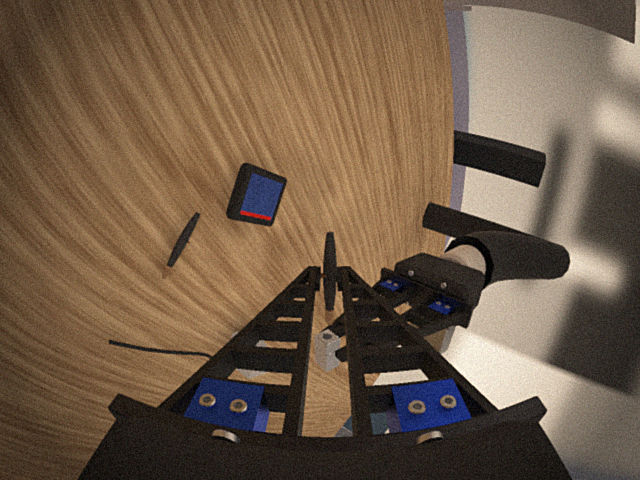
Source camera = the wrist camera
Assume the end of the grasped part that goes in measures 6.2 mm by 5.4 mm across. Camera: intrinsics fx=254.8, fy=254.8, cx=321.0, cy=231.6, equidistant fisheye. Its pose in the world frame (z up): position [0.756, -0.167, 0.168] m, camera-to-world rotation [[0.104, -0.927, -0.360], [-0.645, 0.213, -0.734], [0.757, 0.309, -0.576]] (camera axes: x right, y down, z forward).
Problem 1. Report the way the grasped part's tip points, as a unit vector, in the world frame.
[-0.99, 0.00, 0.15]
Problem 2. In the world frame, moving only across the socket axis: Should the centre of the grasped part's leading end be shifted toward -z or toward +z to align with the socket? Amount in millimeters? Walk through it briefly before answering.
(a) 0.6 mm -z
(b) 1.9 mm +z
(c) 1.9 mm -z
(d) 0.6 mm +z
Move to the right ≈ -1.3 mm, along [0.12, -0.62, 0.77]
Move further from the camera ≈ 1.4 mm, along [-0.09, -0.78, -0.62]
z: -1.3 × 0.77 + 1.4 × -0.62 = -1.9 mm
Final answer: c
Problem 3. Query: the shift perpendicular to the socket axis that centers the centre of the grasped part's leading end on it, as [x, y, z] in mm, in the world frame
[-0.3, -0.3, -1.9]
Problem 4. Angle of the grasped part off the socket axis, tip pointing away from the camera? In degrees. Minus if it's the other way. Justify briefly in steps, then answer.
If it were straight, the grasped part would be seen about 54° from end-on
It's seen about 54° from end-on
Its back end leans 54 - 54 = 0°
Final answer: 0
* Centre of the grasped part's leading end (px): (329, 323)
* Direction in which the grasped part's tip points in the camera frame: [0.01, 0.96, 0.27]
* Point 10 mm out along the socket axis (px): (327, 323)
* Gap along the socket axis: 10.7 mm
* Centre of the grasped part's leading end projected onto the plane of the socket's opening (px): (329, 338)
